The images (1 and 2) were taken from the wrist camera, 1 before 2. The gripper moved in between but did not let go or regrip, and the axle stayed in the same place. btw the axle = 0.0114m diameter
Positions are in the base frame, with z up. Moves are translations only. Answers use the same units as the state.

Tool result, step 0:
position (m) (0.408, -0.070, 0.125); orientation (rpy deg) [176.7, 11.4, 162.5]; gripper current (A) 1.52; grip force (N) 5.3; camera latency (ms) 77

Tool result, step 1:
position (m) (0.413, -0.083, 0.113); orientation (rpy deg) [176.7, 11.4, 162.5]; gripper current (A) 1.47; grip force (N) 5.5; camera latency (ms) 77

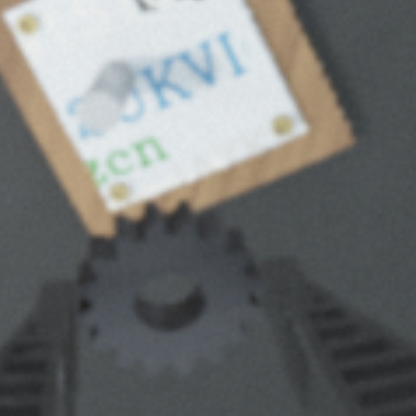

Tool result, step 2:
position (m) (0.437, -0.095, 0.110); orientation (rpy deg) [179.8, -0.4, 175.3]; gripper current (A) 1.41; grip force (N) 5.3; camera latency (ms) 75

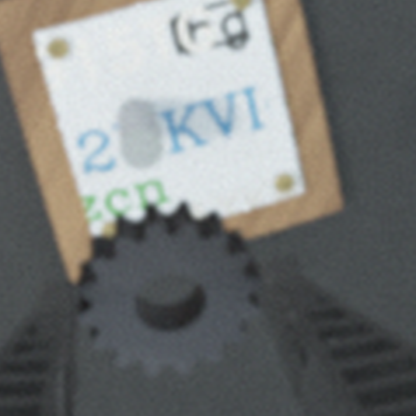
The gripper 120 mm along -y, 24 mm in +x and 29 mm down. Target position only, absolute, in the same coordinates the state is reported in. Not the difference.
(0.461, -0.215, 0.081)

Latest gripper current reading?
1.41 A
